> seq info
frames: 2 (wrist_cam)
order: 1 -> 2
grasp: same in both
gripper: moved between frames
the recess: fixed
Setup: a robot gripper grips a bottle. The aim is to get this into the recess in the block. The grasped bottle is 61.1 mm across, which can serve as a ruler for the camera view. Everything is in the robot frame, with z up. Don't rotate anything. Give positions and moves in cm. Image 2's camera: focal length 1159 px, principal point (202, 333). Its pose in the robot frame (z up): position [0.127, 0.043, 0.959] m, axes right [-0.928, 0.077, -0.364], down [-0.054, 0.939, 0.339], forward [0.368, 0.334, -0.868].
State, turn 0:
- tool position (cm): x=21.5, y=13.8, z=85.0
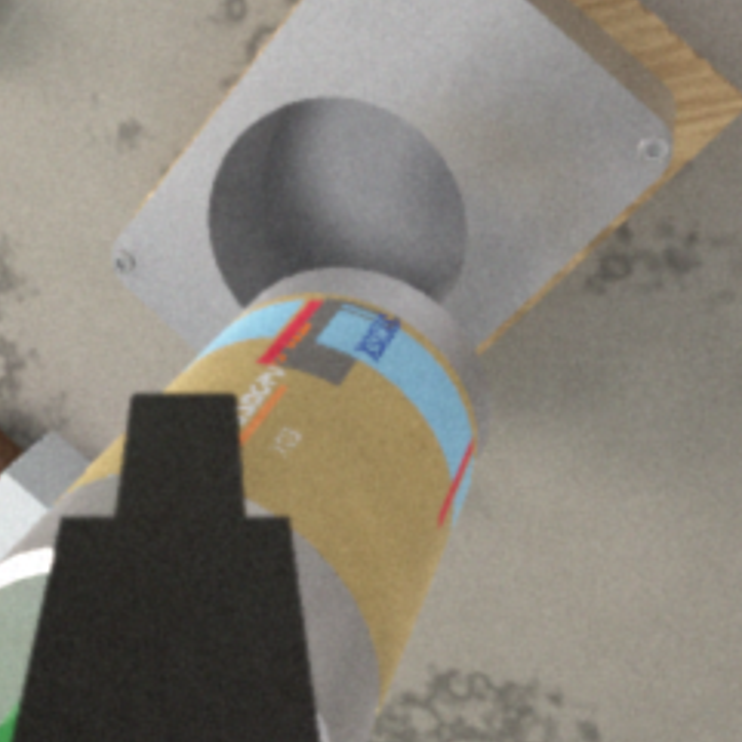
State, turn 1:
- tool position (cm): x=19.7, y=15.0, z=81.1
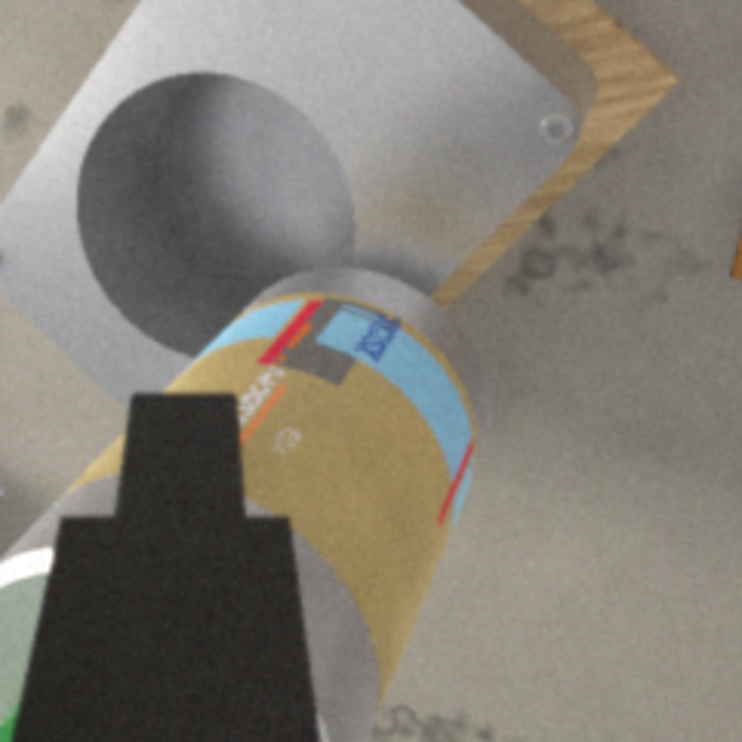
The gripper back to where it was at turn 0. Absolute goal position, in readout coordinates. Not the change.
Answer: x=21.5, y=13.8, z=85.0
